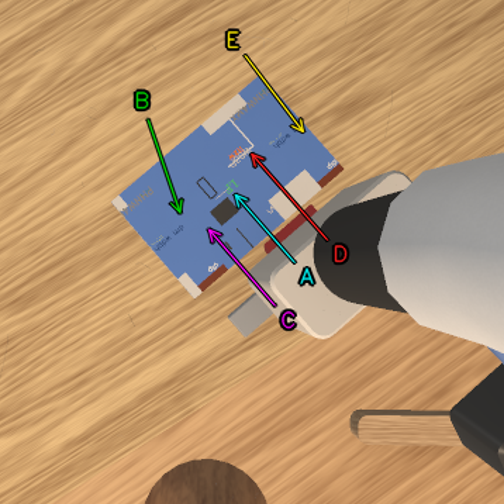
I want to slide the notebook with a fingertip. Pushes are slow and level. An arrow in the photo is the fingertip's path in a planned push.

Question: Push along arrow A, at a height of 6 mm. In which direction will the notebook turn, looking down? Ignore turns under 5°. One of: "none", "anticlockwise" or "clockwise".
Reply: none
